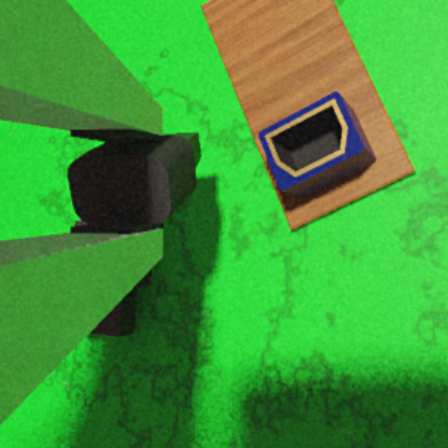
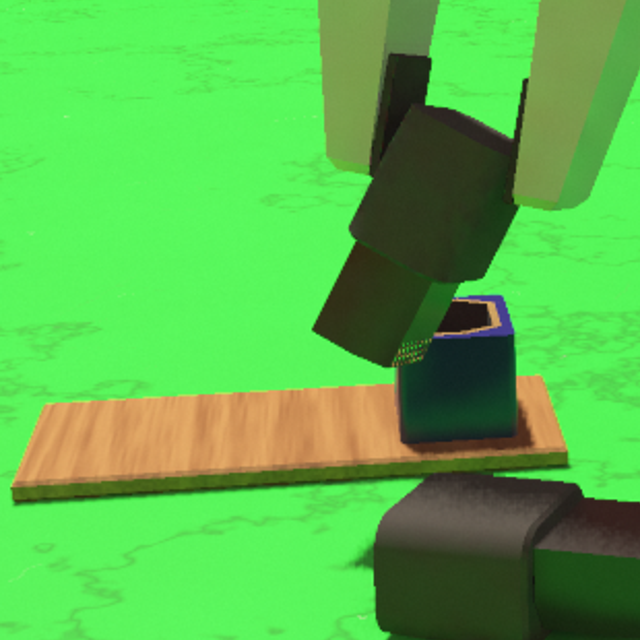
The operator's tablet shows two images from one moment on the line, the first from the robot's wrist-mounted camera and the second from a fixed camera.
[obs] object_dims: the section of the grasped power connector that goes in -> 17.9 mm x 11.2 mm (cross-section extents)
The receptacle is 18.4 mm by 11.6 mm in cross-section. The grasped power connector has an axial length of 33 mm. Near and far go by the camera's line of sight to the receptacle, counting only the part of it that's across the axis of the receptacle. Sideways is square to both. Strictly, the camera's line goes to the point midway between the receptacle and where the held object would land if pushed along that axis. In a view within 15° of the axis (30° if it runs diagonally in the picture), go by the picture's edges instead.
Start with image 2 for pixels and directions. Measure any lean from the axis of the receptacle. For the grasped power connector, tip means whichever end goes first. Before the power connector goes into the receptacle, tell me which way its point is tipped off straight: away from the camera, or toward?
Toward
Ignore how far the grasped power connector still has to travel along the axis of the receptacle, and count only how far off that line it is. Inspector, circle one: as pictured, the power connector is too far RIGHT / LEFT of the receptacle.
Left
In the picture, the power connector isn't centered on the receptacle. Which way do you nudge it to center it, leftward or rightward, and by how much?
Rightward, 11.8 mm
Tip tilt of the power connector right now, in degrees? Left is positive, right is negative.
+28°
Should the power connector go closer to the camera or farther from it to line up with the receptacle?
Farther
